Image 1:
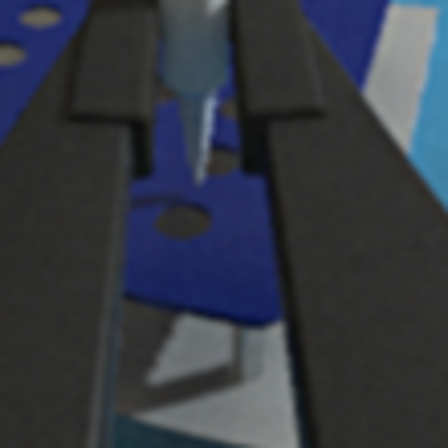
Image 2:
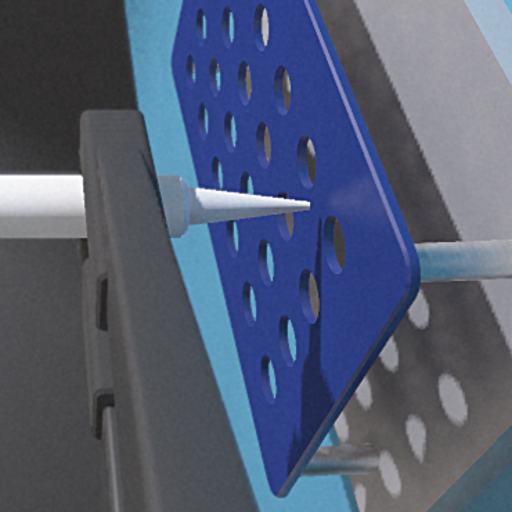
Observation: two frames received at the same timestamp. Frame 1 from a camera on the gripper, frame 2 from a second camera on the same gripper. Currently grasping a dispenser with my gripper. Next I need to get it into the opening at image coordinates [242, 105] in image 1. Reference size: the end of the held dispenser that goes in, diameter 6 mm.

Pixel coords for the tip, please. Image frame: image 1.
[197, 182]
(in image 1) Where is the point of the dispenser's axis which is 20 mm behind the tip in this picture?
[195, 76]
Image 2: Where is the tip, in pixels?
[309, 205]
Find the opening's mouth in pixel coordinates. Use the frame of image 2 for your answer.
[281, 90]
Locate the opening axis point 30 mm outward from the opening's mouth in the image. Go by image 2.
[109, 95]
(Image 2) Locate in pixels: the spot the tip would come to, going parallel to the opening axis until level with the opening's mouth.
[320, 205]
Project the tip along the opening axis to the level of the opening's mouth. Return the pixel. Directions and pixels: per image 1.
[197, 191]
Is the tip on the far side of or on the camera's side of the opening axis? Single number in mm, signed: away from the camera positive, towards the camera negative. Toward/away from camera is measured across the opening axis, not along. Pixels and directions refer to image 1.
-23
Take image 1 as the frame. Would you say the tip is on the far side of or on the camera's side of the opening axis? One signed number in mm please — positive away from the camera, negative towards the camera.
-23
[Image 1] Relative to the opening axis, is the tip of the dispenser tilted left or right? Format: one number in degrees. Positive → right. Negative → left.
1
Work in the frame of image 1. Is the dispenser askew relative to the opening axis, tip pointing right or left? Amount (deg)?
1 deg right
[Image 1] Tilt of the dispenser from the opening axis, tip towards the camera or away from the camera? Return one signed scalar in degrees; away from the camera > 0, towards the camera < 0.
-4
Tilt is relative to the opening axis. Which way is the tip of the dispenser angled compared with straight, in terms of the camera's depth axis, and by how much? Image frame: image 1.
Toward the camera, 4°
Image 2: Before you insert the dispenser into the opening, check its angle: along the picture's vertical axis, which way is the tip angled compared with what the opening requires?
Down
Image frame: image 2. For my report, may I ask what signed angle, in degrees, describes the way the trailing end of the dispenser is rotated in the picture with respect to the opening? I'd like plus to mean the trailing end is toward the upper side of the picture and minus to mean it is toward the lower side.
+2°
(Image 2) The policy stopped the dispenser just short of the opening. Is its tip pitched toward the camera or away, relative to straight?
Its tip is pitched toward the camera.
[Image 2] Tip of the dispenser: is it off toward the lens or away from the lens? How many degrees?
Toward the lens, 4°
